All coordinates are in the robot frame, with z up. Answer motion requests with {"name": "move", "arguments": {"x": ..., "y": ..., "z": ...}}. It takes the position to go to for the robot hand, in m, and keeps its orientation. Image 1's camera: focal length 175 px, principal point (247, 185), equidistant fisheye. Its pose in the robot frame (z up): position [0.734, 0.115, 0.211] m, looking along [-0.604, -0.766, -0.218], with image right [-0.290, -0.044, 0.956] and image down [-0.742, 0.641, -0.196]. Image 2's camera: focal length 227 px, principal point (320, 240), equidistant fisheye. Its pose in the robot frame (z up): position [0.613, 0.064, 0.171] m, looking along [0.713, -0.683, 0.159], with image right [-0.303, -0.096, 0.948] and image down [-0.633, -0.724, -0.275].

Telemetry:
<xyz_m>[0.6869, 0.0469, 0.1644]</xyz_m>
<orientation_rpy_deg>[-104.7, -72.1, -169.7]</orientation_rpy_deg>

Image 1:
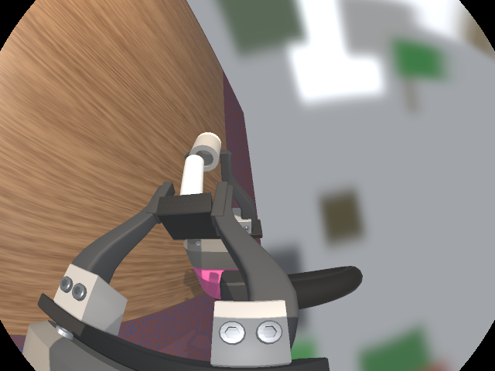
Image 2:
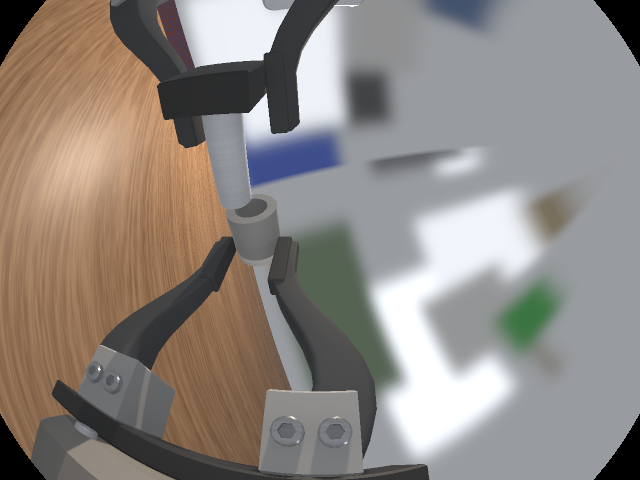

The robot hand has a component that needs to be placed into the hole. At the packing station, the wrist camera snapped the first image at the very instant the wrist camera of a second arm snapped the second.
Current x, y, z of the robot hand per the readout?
[0.6869, 0.0469, 0.1644]
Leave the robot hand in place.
{"name": "move", "arguments": {"x": 0.6869, "y": 0.0469, "z": 0.1644}}
